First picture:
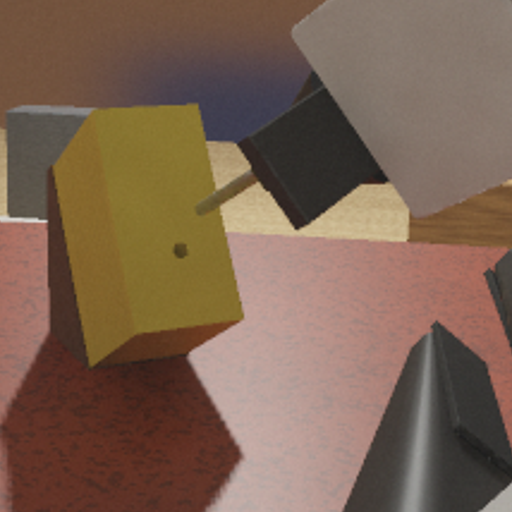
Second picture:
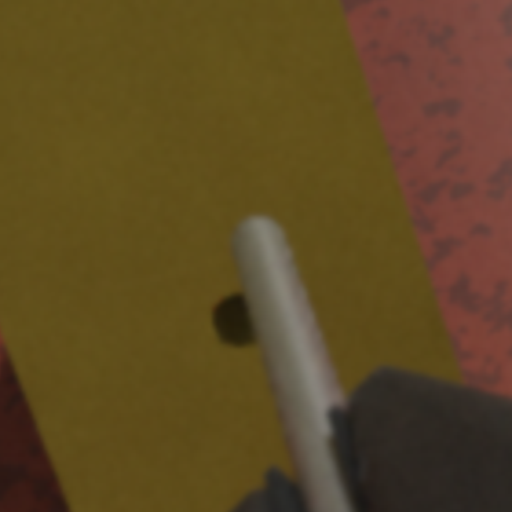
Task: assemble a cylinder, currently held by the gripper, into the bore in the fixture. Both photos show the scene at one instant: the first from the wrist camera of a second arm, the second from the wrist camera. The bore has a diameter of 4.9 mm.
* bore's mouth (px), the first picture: (180, 250)
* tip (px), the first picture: (200, 209)
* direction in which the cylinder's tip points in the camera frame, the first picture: [-0.51, 0.20, 0.84]
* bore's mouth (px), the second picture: (239, 321)
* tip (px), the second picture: (257, 241)
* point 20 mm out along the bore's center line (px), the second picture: (247, 391)
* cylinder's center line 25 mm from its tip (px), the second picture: (290, 344)
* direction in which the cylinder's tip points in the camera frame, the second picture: [0.00, -0.38, 0.93]
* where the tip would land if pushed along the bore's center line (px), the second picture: (252, 208)
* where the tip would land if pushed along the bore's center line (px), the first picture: (187, 221)

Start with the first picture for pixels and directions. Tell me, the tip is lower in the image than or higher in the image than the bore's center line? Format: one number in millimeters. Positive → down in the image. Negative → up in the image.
-10.0

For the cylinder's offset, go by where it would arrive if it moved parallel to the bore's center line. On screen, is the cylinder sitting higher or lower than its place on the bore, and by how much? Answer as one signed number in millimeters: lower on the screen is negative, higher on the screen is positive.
+10.0 mm

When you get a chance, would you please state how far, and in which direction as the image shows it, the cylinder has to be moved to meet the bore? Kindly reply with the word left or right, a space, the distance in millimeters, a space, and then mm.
left 1.7 mm

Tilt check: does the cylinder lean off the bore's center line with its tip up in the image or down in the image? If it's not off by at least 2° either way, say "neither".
up

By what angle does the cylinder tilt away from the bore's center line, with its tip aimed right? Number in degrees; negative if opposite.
-3.0

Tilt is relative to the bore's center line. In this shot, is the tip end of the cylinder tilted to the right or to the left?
It's tilted to the left.
